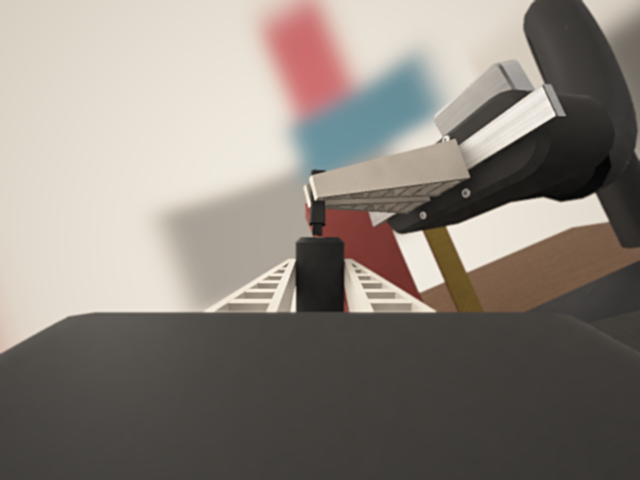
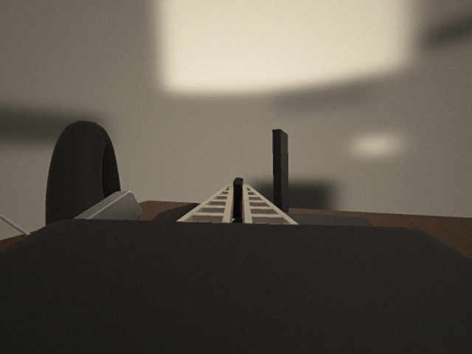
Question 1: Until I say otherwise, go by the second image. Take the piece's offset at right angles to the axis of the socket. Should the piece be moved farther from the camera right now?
No

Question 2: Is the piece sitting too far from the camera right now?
Yes

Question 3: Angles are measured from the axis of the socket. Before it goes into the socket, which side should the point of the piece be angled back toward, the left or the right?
It should be angled back toward the right.

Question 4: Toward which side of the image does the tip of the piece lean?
Left

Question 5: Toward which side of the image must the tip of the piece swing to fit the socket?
Right

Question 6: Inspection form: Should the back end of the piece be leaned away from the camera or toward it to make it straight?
The back end should be leaned 11° away from the camera.

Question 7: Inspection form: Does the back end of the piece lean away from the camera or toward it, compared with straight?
The back end leans 11° toward the camera.
